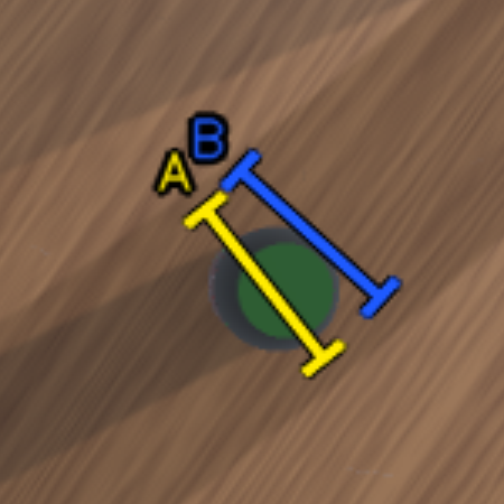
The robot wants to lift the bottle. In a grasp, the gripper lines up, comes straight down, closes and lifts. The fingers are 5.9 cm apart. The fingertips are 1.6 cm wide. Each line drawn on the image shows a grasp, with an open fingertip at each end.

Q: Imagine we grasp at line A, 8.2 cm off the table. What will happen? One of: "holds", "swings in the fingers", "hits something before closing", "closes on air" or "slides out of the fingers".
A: holds
